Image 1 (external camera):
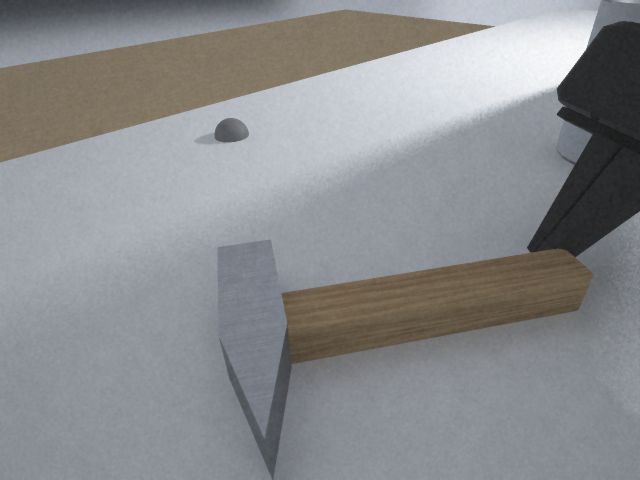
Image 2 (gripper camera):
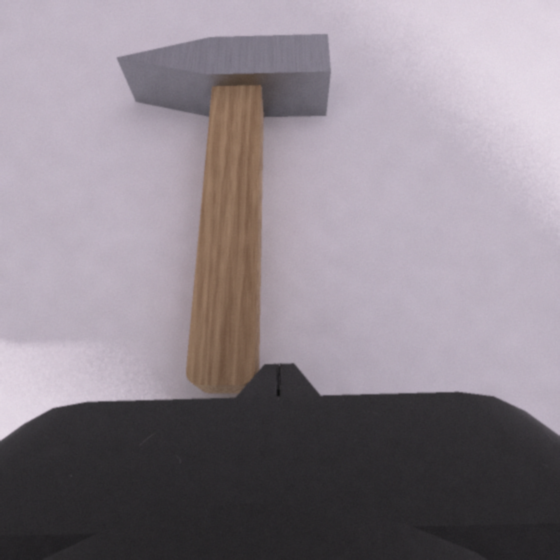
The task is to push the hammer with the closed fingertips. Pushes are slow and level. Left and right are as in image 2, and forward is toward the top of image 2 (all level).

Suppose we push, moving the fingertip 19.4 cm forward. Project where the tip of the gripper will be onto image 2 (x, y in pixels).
(279, 53)

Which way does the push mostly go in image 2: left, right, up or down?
up

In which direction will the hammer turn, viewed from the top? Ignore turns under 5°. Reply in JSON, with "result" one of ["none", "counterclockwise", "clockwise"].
{"result": "counterclockwise"}

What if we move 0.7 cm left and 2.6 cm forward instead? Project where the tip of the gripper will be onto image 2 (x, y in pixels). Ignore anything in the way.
(264, 322)

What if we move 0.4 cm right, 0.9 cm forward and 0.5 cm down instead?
(288, 363)

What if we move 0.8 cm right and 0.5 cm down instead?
(299, 386)
